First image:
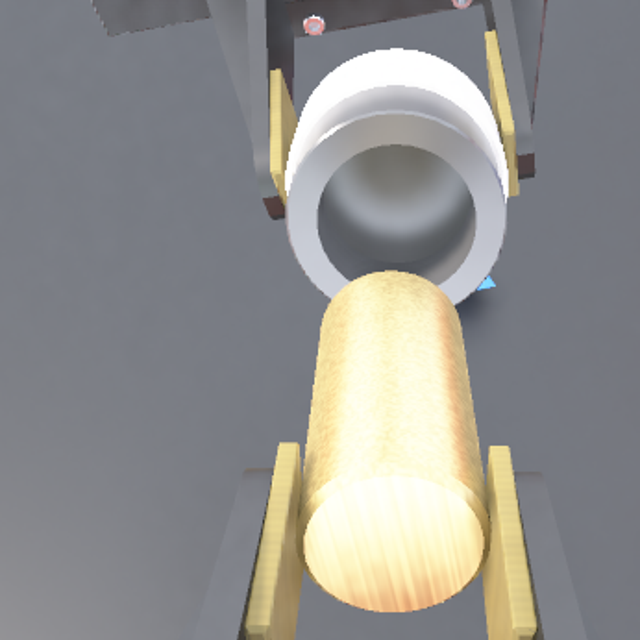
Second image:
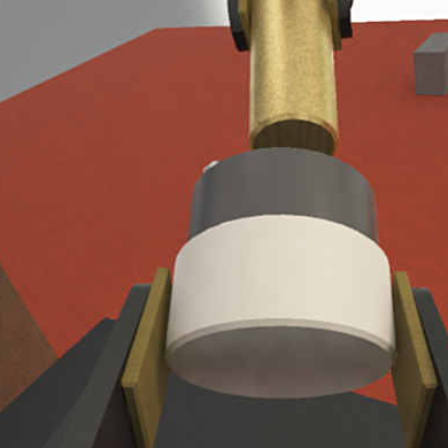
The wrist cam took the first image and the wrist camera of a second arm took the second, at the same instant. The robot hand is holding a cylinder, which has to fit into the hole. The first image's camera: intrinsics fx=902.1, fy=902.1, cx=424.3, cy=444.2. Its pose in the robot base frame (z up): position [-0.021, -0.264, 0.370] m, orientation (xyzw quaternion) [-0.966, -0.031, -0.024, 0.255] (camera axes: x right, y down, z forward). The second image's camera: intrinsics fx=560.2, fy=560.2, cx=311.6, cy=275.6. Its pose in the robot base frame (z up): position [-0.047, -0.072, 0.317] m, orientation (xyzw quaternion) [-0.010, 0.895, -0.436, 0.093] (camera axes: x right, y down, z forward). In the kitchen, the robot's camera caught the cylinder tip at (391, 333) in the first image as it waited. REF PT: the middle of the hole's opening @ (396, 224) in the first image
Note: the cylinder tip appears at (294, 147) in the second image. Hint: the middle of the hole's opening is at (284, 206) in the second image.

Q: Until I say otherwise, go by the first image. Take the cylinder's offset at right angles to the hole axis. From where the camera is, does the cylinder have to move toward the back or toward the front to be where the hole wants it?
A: front

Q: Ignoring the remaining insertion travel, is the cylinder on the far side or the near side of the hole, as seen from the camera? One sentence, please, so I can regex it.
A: It is on the far side.

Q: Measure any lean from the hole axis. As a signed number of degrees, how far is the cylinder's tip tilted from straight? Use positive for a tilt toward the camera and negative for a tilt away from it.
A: -2°

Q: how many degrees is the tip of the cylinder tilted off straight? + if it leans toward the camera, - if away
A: -2°

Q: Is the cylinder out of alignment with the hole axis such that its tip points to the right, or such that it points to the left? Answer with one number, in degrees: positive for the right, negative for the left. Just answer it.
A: -1

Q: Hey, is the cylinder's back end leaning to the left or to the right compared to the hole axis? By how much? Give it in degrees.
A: 1 degree right

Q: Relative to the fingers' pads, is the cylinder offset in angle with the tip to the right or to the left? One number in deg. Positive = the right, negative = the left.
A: -1
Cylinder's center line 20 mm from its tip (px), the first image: (392, 407)
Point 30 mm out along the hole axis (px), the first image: (395, 314)
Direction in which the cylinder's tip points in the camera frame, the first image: [-0.04, -0.57, 0.82]
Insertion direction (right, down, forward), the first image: [-0.02, -0.59, 0.81]
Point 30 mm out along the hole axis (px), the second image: (285, 92)
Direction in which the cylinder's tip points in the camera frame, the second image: [0.03, 0.90, -0.44]
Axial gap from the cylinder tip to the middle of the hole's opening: 21.3 mm
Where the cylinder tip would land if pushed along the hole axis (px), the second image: (293, 228)
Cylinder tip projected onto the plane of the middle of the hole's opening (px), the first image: (392, 269)
